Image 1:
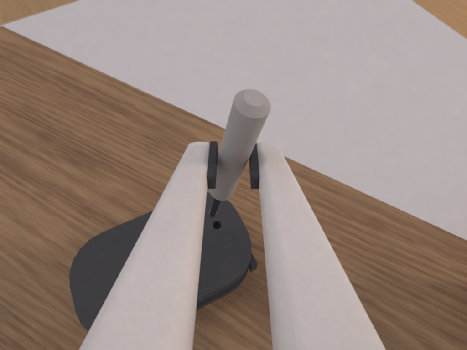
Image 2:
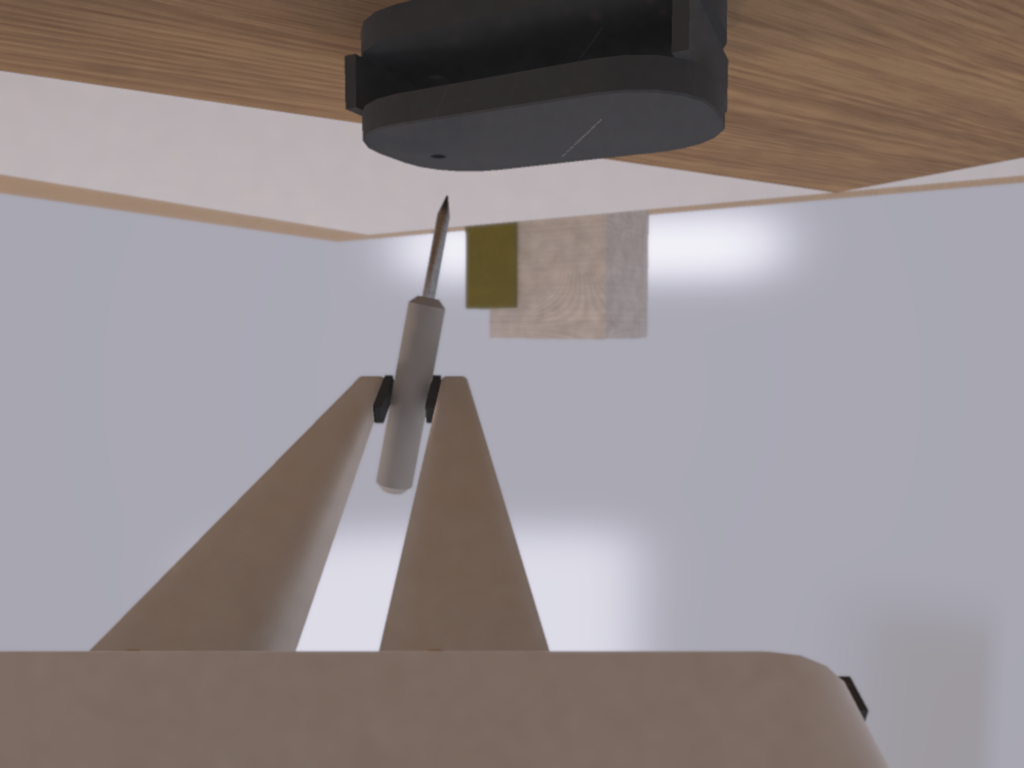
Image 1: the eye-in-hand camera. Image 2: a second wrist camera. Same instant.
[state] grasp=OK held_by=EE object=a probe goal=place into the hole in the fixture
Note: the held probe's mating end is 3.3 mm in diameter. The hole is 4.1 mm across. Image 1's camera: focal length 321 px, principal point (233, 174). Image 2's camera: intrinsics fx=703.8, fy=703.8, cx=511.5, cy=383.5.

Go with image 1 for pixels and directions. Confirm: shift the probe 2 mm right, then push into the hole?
Not yet. Tilt the probe's tail end 11° left, pivoting on its leading end. Then make that move, and guide it straight in.

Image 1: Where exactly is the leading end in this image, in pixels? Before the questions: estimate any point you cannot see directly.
(211, 217)

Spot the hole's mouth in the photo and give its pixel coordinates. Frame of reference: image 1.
(216, 225)

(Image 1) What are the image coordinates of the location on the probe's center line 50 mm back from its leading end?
(233, 156)

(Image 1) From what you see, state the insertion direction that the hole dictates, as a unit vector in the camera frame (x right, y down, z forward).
[0.00, 0.48, 0.88]

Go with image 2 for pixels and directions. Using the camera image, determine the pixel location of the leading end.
(447, 195)

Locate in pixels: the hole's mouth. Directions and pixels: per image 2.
(438, 156)

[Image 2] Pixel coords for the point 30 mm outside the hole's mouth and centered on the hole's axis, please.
(439, 279)

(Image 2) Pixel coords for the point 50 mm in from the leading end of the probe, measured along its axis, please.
(410, 392)

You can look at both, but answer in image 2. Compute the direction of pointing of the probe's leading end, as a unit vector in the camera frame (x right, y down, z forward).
[0.19, -0.98, -0.10]

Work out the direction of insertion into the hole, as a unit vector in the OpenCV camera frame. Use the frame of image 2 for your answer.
[0.00, -1.00, -0.08]

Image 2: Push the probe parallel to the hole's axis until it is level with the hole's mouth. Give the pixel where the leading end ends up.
(446, 156)

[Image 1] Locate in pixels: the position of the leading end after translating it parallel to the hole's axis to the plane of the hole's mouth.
(212, 224)
